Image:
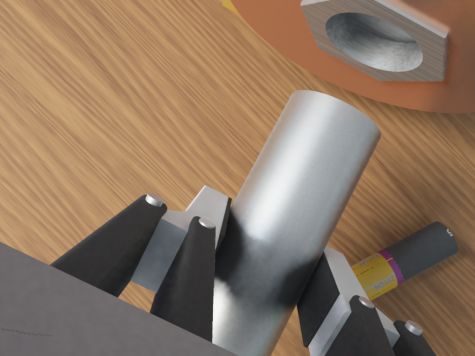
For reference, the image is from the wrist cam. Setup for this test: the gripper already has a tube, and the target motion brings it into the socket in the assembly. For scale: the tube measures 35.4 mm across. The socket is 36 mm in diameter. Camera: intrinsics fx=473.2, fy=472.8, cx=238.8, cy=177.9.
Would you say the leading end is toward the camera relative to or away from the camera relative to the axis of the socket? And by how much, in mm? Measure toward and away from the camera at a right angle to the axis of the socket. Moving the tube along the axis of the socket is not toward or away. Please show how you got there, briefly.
Leading end at (334, 117), socket at (372, 44)
Gap along the axis ≈ 27.7 mm
Pushed straight in, it lands at (366, 51)
Its miss has a component of 8.7 px away from the camera
Scale that way ≈ 1.28 px/mm
Offset = 8.7 / 1.28 = 6.8 mm
So: Away, 6.8 mm

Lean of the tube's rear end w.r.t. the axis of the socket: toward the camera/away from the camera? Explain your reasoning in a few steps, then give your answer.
If it were straight, the tube would be seen about 73° from end-on
It's seen about 71° from end-on
Its rear end leans 73 - 71 = 2° toward the camera, so its leading end points away from the camera
So: Toward

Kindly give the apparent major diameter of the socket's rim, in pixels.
103 px

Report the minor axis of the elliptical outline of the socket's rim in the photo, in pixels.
48 px

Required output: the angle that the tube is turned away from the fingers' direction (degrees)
71°

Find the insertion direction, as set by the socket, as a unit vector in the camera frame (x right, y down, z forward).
[0.44, -0.89, 0.10]

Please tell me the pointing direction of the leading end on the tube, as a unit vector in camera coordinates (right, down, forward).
[0.47, -0.87, 0.13]

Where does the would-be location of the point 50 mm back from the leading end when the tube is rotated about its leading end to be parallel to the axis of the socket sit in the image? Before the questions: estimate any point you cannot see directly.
(274, 242)

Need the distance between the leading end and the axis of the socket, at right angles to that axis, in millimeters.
6.8 mm
